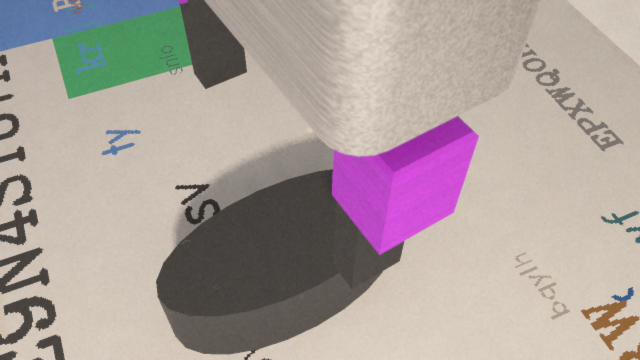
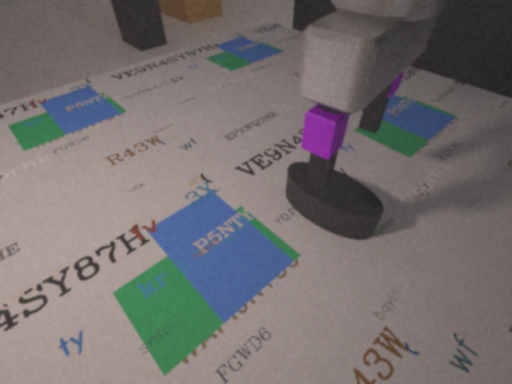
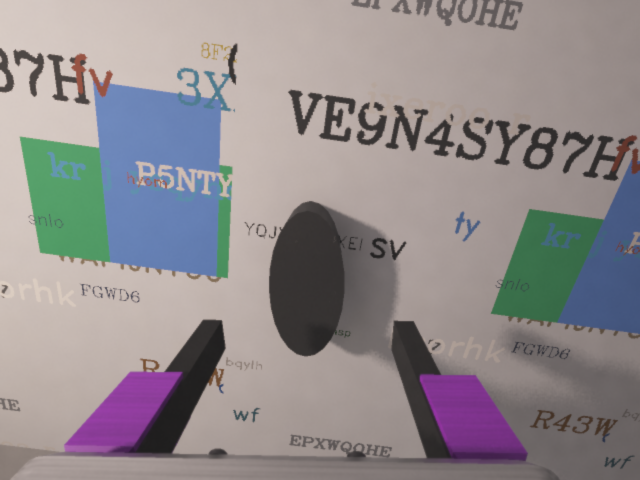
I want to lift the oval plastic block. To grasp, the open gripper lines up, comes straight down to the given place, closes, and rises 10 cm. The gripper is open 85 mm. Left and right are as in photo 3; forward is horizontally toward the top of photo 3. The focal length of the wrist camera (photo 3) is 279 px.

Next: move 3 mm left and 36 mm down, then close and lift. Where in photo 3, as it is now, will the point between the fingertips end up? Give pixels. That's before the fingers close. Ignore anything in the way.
[306, 298]

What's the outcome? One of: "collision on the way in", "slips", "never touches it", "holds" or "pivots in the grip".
never touches it
